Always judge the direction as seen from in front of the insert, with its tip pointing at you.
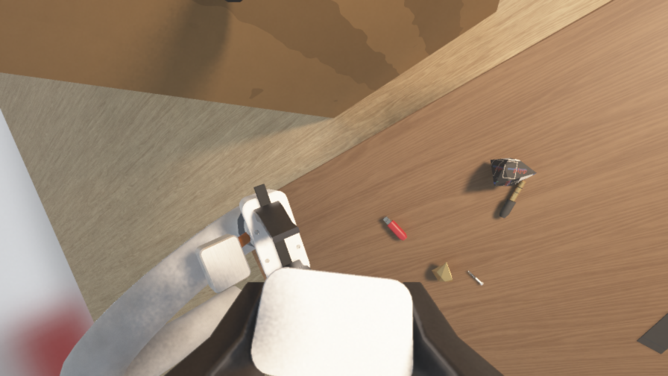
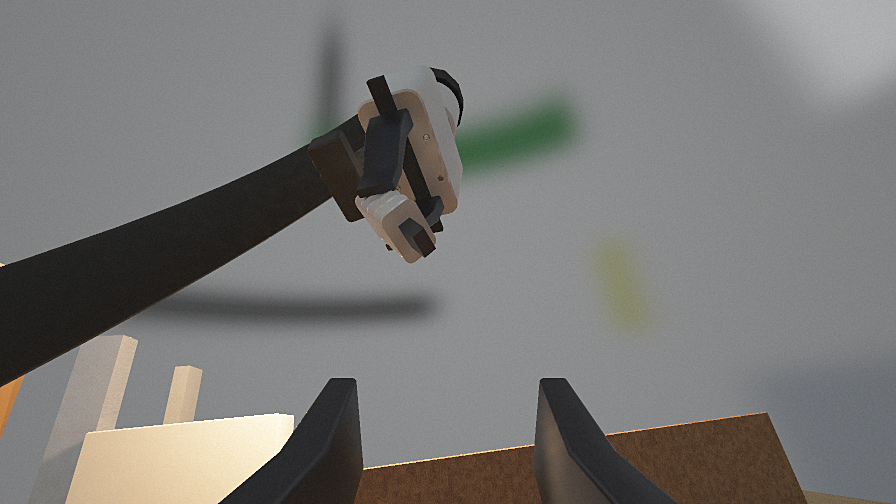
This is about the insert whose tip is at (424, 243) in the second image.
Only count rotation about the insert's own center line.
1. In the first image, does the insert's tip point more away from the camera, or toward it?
away

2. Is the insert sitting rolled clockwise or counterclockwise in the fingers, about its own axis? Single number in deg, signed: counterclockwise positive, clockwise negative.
+6

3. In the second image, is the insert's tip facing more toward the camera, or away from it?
toward

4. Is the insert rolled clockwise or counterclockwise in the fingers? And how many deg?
6° counterclockwise
